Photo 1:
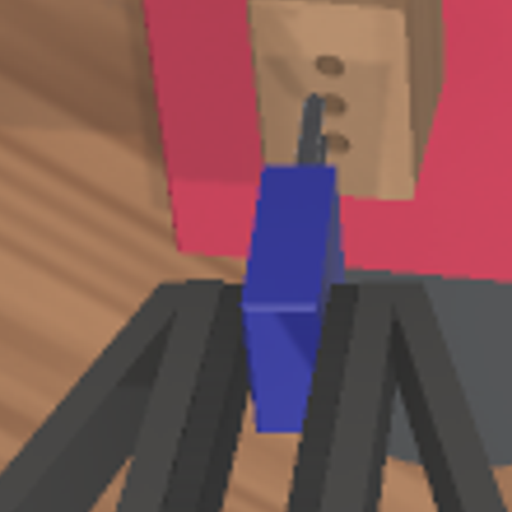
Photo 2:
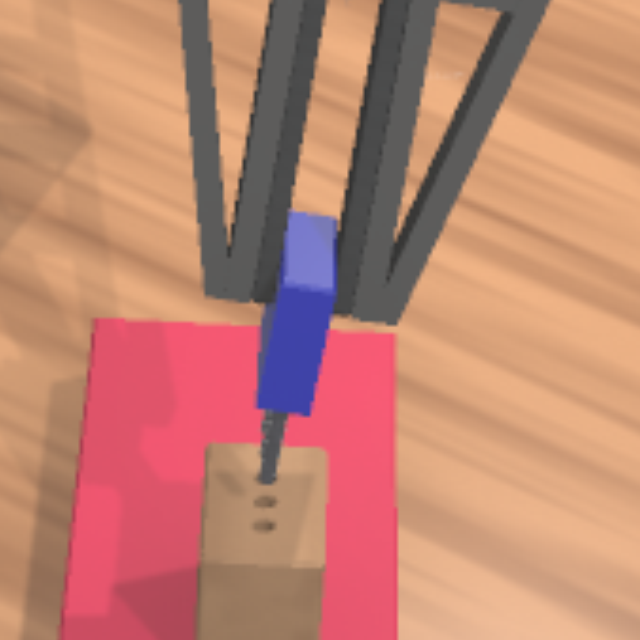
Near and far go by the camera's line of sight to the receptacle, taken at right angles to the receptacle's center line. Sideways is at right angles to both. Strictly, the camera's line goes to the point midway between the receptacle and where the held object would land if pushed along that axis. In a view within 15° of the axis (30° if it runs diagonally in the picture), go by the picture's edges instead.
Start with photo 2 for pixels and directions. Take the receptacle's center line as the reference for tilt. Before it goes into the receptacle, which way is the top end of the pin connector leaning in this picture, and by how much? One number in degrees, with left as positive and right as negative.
-7°
